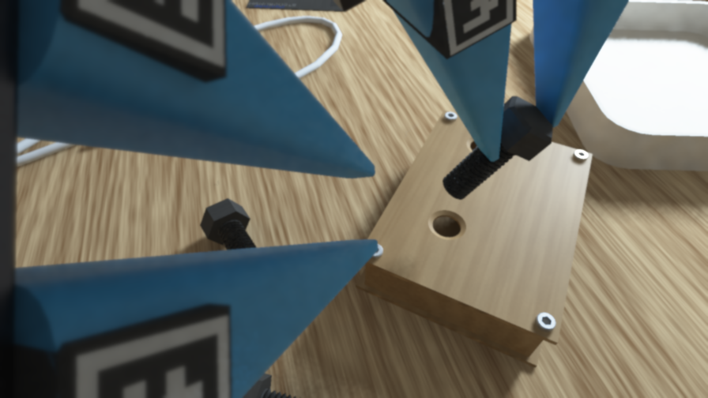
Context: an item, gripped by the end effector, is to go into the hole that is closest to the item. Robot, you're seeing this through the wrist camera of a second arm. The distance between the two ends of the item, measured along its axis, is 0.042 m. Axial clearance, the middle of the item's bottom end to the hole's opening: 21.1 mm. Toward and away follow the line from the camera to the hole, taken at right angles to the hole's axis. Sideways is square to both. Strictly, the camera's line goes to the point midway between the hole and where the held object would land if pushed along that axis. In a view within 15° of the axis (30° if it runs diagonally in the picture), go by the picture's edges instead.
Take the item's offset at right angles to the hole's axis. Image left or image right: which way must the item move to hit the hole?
Image right
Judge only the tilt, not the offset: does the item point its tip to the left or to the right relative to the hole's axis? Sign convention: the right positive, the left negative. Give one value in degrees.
-27.4
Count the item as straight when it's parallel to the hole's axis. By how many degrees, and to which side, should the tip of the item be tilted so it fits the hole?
27.4° to the right
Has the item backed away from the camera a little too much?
Yes
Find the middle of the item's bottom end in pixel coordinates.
x=453, y=188
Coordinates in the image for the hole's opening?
x=447, y=224
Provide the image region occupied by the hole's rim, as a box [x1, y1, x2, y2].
[432, 213, 461, 235]
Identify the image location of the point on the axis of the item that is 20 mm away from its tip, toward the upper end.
x=488, y=157
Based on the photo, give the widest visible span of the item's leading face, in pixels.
29 px
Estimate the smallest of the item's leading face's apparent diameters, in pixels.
15 px
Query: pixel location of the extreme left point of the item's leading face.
x=442, y=179
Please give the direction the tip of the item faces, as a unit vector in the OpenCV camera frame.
[-0.50, 0.56, 0.66]
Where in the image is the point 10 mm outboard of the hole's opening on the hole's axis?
x=451, y=209
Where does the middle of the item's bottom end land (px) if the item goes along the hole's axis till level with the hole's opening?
x=444, y=221
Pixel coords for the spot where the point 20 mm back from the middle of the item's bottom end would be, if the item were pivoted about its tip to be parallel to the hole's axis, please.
x=463, y=151
